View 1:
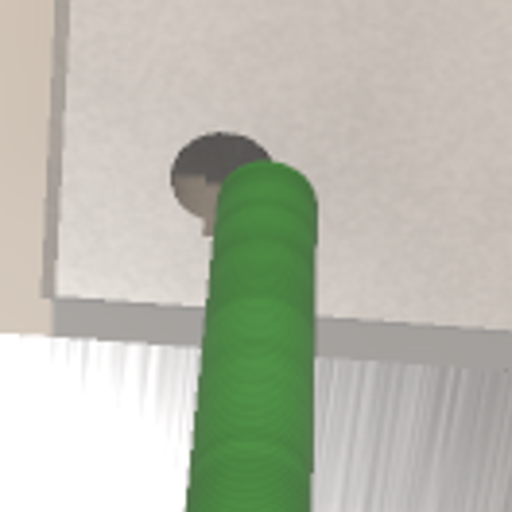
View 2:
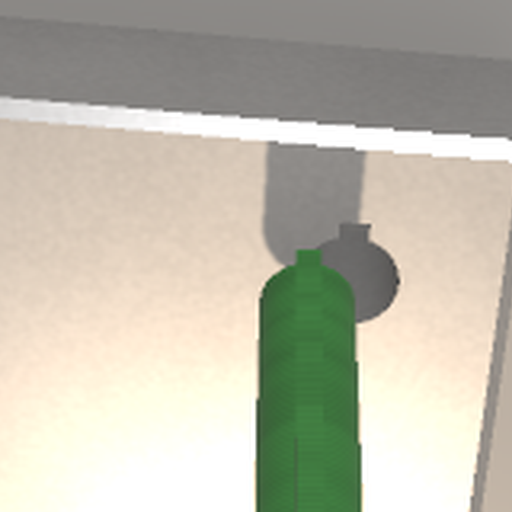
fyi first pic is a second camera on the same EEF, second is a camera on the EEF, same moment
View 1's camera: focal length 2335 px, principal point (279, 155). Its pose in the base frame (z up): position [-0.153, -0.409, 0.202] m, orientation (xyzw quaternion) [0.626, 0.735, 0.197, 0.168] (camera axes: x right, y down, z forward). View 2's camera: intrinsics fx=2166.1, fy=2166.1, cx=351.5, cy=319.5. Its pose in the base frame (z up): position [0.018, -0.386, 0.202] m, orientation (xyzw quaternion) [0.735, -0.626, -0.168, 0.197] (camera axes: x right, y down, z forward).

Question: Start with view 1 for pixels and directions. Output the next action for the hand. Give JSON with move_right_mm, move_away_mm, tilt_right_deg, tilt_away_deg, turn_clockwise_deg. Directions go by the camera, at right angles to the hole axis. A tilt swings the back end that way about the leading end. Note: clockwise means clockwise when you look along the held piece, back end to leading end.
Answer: {"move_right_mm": -3.3, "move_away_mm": 0.0, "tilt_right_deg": 1, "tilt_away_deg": 4, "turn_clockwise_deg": 4}
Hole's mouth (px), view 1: (223, 178)
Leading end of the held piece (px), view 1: (266, 206)
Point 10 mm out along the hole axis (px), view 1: (220, 249)
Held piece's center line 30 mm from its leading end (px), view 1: (253, 427)
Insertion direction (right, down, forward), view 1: [0.00, -0.50, 0.87]
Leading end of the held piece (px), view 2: (307, 303)
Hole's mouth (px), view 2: (349, 281)
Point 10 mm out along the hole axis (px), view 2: (349, 345)
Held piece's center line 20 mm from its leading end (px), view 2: (308, 460)
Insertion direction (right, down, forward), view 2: [0.00, -0.50, 0.87]
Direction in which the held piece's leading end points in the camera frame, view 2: [-0.02, -0.56, 0.83]
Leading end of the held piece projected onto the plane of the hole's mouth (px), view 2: (308, 279)
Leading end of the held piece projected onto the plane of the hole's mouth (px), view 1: (267, 179)
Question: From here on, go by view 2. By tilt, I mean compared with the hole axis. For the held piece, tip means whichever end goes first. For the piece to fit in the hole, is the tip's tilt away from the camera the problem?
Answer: No
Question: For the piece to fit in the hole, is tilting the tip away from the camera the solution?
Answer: Yes
